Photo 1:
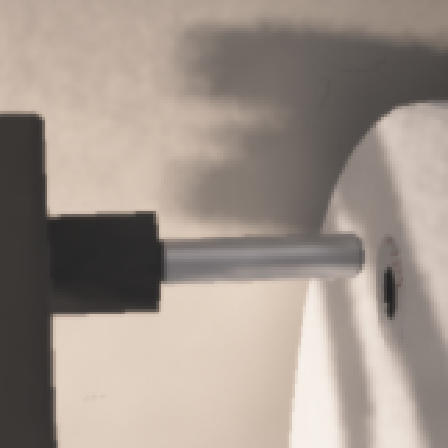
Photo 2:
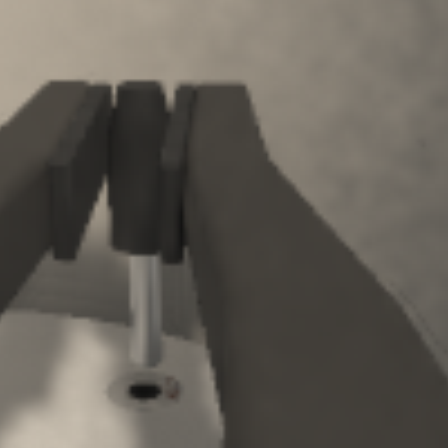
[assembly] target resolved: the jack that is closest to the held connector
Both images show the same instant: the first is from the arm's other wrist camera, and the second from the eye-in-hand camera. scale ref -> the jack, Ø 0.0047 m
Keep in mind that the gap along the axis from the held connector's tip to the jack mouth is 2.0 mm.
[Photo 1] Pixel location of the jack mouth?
(390, 293)

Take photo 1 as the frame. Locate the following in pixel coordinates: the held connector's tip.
(360, 255)

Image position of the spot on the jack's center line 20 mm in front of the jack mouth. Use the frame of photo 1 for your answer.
(160, 302)

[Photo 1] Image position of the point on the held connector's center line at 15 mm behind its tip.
(191, 260)

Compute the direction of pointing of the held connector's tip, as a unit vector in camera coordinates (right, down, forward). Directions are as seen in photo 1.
[1.00, -0.04, -0.05]

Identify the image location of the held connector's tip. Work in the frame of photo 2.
(148, 363)

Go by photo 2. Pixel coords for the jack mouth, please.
(144, 391)

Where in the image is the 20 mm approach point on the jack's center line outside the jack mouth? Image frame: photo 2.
(138, 254)

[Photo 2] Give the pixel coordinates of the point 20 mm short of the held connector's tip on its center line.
(143, 227)

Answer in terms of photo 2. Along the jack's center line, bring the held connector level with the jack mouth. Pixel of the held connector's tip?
(148, 376)

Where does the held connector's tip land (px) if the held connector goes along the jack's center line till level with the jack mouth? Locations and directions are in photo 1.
(382, 254)

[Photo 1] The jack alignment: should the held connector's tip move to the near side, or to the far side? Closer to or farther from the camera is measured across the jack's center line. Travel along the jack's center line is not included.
Near side

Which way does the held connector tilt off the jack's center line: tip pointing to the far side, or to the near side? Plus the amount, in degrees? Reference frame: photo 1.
0 degrees

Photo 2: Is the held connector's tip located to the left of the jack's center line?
No

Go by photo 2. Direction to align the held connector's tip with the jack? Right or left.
Left
